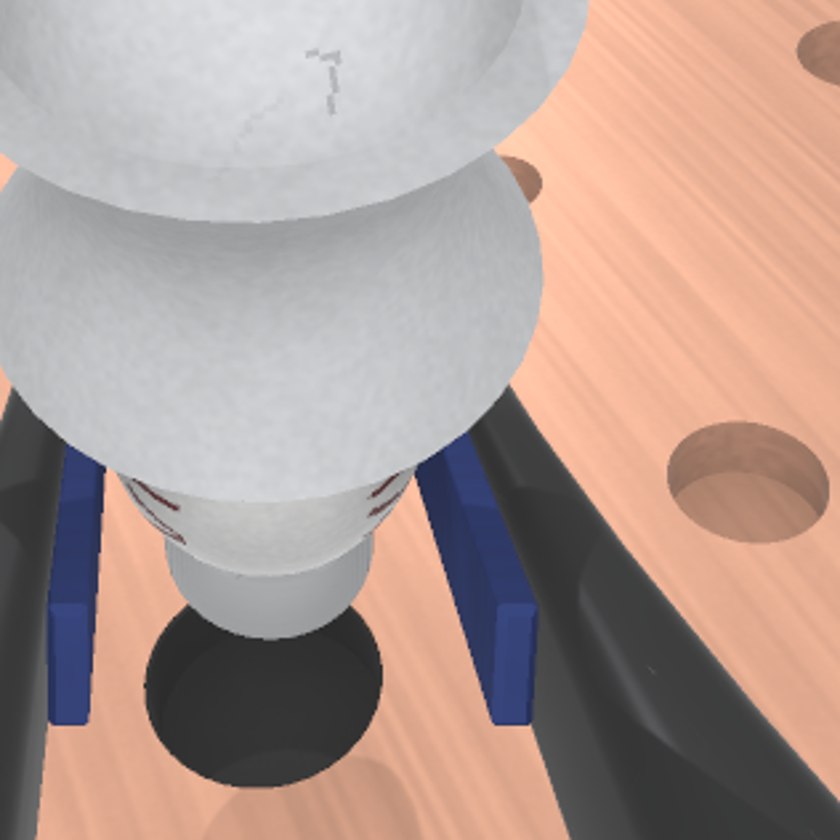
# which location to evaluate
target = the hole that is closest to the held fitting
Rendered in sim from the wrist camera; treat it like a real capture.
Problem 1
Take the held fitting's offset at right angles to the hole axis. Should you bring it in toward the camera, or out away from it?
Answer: In toward the camera
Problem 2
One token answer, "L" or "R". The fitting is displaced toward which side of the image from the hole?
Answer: R
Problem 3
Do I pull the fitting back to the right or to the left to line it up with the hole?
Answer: left
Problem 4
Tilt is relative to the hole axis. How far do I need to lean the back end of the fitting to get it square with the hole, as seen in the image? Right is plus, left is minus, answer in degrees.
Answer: -4°
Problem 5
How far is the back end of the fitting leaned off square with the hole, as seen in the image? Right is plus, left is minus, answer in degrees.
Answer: 4°
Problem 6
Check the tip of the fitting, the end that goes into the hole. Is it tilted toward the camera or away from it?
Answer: Away from it
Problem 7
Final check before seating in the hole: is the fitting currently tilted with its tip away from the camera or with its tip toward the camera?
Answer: It is tilted with its tip 11° away from the camera.
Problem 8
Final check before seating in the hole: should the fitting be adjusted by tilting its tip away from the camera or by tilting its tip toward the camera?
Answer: It should be adjusted by tilting its tip 11° toward the camera.
